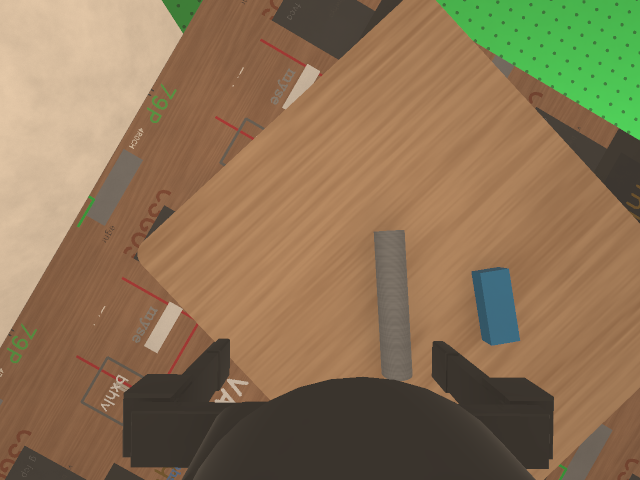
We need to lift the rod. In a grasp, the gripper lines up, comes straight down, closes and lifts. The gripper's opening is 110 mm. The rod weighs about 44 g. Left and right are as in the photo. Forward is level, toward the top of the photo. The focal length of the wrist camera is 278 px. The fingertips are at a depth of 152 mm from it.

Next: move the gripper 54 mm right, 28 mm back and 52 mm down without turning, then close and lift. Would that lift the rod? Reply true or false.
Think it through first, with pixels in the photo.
Open fingertips: [325, 364] and [474, 365]
Their height above the table: 27 mm
Way in: clear.
Between the pads: nothing. They close 3 mm short of it.
Answer: false

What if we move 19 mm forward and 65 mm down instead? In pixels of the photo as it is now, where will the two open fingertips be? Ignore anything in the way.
[255, 297] and [396, 299]

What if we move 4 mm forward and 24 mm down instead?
[241, 335] and [416, 337]
